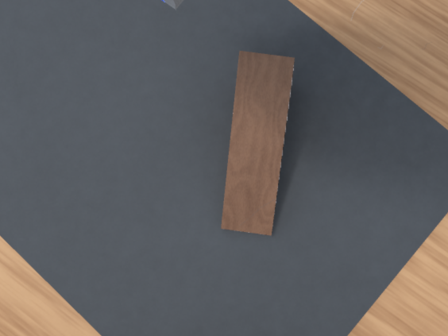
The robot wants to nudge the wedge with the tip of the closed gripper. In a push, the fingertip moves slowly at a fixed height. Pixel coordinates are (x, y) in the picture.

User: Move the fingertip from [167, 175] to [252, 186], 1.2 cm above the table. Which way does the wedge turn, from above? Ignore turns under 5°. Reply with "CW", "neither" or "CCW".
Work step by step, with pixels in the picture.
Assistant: In the picture, it goes mostly right.
The center of mass is at [259, 127].
The push's line passes below the center of mass.
Pushing right, below the center of mass, turns it counterclockwise.
Answer: CCW
